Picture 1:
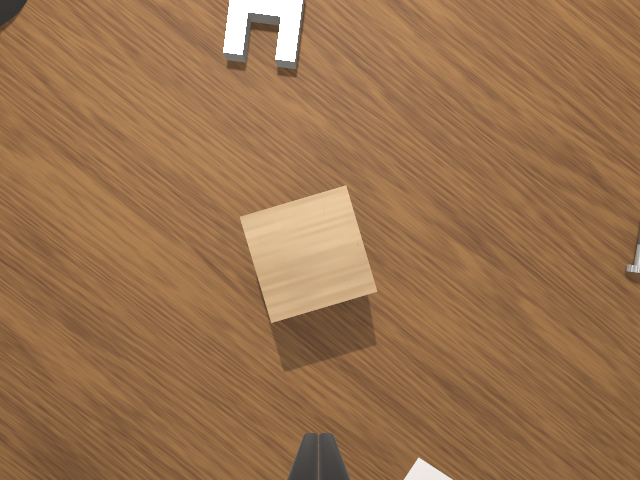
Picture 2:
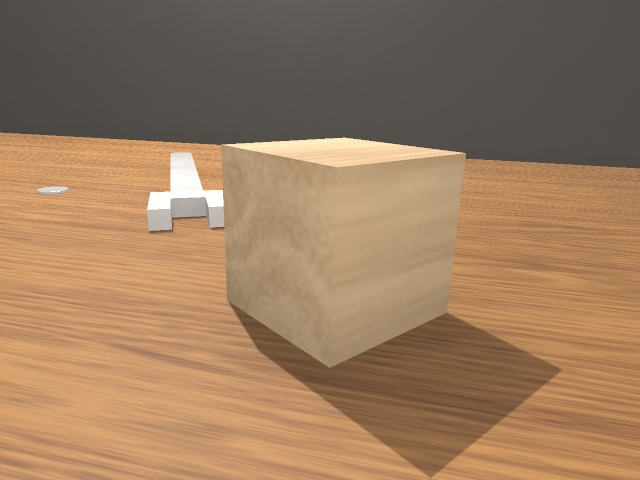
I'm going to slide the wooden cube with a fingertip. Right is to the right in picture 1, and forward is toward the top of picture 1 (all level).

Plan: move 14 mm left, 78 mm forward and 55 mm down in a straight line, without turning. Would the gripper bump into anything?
No
